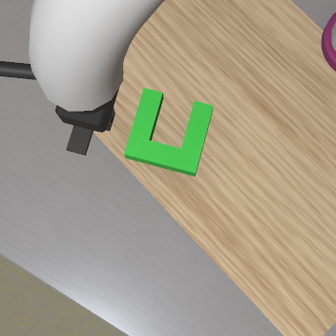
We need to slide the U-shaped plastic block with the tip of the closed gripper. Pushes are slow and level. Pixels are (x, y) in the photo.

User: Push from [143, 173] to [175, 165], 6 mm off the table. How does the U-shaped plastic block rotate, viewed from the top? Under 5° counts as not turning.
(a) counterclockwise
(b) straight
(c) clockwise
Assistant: a

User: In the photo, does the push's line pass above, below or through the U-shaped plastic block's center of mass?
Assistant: Below it

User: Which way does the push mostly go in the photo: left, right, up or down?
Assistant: right
